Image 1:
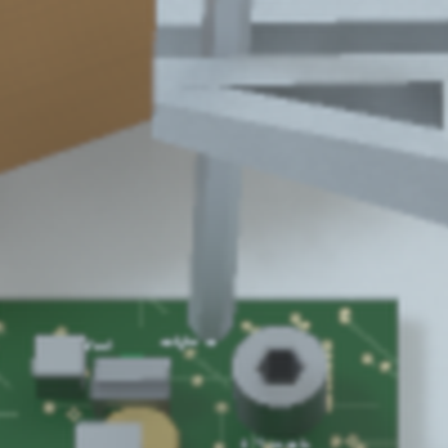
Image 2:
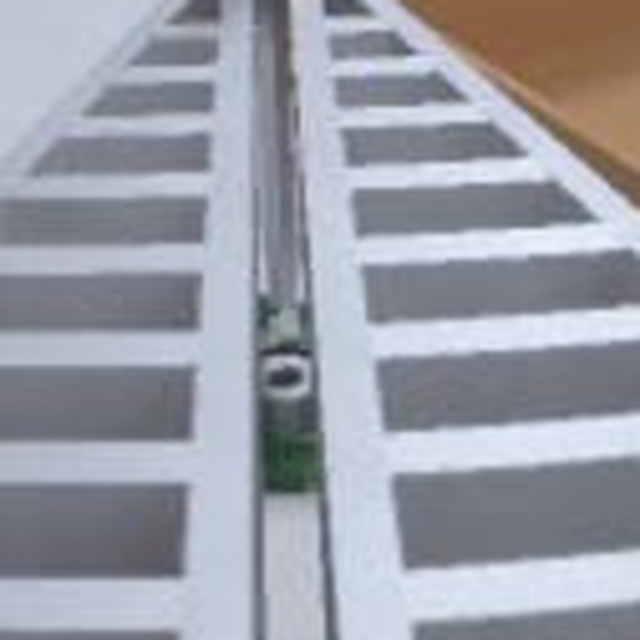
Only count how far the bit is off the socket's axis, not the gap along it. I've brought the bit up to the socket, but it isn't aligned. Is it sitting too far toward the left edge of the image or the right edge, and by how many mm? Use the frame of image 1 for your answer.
The left edge, 6.5 mm

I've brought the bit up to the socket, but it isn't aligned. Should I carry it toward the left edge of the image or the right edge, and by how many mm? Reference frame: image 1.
The right edge, 6.5 mm

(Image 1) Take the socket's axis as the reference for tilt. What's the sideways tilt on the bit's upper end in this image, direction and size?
Right, 3°

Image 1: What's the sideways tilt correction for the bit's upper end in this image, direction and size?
Left, 3°

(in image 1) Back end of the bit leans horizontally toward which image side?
Right
